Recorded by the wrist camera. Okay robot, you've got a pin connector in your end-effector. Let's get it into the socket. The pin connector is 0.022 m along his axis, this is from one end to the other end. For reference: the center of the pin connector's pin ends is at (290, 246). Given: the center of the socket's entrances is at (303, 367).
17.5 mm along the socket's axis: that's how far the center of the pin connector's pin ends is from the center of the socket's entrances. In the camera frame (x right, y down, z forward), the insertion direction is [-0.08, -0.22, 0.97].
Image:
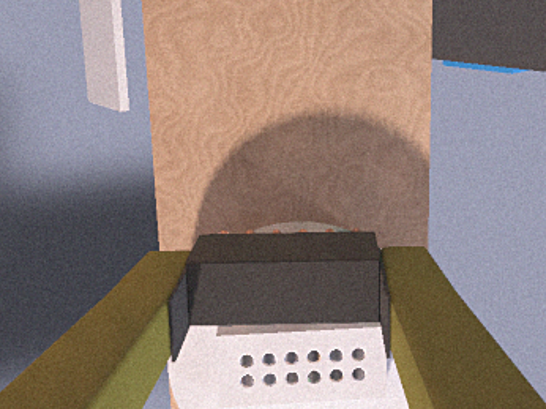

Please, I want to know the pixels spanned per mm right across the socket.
4.4

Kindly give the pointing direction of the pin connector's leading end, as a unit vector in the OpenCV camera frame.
[-0.01, -0.18, 0.98]

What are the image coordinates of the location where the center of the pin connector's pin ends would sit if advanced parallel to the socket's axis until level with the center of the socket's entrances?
(287, 215)

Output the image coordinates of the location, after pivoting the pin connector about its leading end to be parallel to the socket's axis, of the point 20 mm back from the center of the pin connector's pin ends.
(293, 293)

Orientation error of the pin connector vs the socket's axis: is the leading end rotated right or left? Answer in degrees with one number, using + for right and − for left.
4

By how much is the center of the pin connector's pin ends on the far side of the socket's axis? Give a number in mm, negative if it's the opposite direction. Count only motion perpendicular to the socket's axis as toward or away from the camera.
-37
